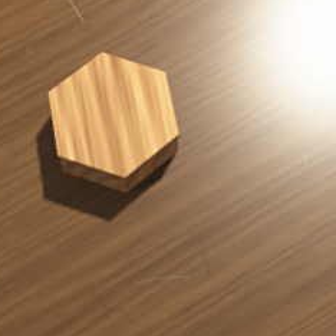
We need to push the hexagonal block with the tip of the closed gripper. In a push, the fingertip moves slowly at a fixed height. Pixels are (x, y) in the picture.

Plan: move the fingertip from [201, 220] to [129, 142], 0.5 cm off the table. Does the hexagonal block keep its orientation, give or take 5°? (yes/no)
yes
